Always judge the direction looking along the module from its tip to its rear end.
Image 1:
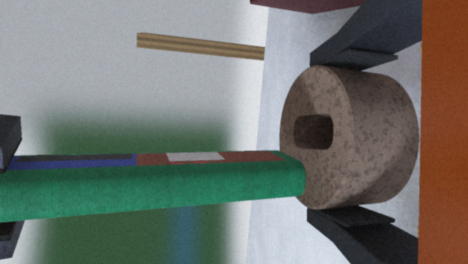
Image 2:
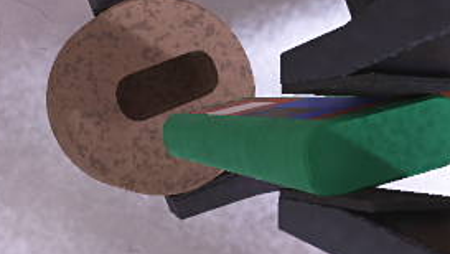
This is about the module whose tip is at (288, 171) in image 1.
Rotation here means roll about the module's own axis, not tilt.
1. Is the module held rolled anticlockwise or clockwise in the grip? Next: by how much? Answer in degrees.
clockwise, 15 deg
